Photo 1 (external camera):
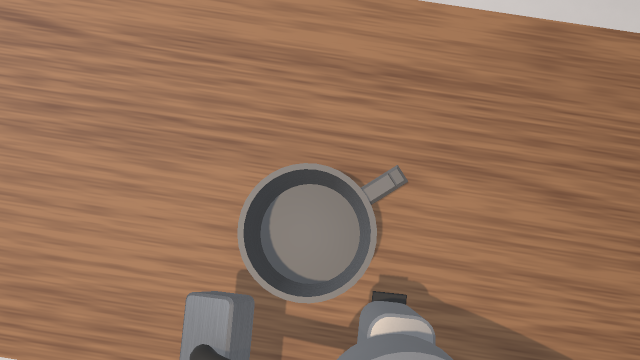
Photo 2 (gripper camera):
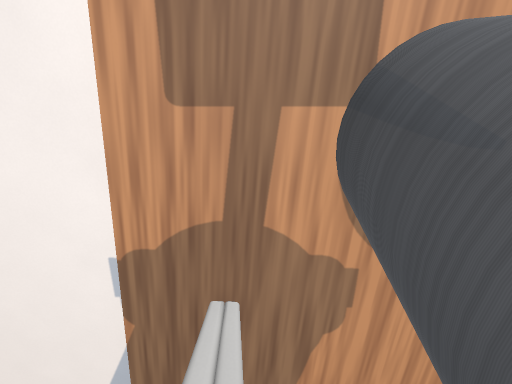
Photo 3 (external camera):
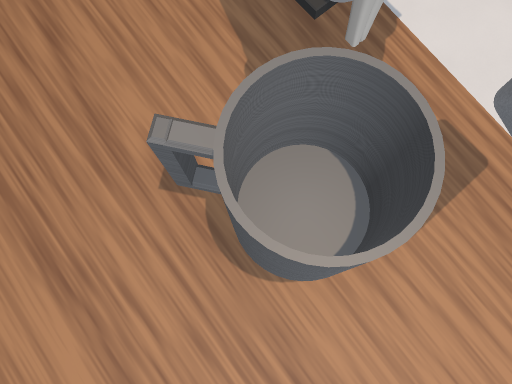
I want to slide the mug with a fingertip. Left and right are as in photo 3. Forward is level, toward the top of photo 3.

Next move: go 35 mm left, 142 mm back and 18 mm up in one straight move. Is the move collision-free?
No.
